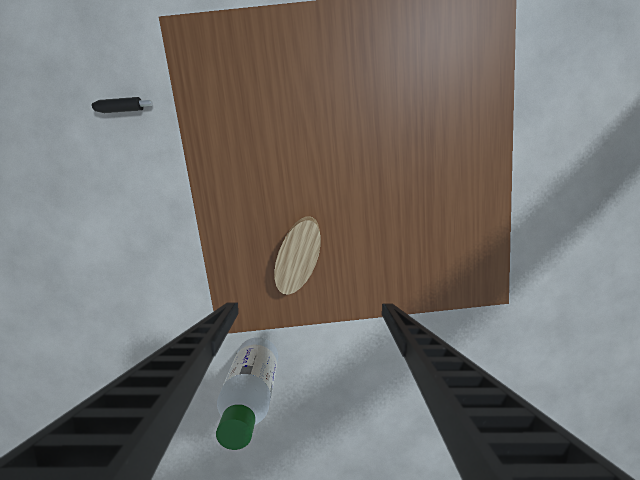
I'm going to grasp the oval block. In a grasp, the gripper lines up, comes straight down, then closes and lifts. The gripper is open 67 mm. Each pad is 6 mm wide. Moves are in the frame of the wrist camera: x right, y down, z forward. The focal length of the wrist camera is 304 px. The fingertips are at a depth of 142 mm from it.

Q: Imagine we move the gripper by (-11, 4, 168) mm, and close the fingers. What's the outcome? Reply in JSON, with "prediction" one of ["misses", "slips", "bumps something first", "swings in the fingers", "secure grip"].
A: {"prediction": "secure grip"}
